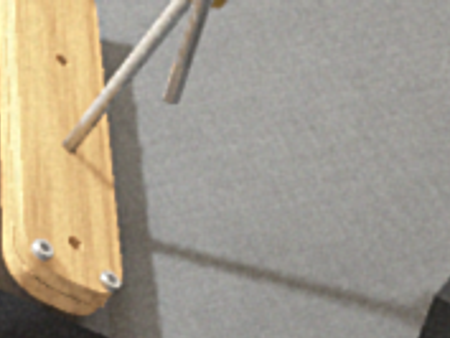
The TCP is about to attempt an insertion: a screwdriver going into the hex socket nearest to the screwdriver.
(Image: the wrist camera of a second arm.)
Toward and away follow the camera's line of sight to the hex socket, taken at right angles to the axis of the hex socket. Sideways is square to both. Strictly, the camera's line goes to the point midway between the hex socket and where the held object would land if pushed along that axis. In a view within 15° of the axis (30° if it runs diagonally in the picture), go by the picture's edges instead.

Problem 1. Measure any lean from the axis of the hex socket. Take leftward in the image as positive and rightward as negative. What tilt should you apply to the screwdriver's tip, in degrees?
21°
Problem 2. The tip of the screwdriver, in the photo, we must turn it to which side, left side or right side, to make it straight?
left
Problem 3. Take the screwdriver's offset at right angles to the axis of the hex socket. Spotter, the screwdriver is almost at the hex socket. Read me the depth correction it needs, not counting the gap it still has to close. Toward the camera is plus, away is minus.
+9.9 mm
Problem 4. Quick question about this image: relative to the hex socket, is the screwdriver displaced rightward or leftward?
It's displaced leftward.
